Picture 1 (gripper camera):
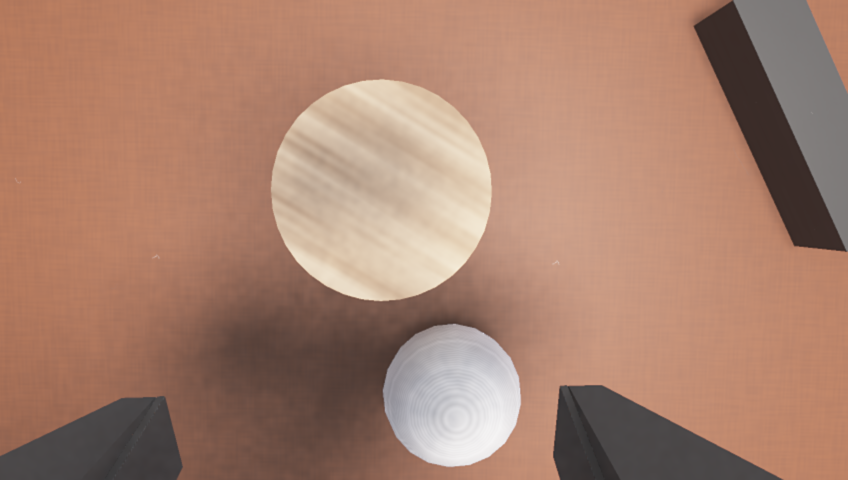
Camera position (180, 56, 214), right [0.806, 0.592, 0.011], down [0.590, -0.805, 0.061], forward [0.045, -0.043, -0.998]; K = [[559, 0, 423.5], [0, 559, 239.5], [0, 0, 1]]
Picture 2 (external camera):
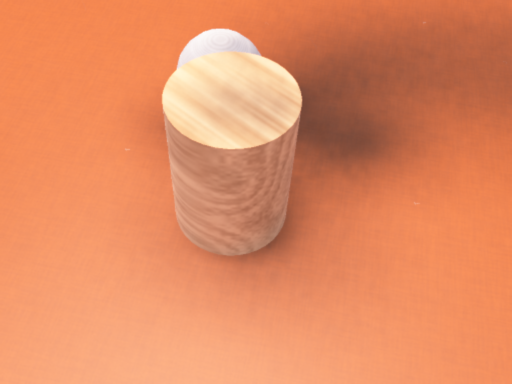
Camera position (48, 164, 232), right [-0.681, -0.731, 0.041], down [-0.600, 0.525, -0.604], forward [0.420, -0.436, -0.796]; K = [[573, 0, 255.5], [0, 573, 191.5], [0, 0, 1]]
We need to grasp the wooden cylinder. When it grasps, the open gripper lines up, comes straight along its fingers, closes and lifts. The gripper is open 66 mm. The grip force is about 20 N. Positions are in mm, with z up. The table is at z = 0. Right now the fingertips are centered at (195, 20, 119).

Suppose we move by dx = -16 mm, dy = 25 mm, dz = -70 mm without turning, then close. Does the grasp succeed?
Yes
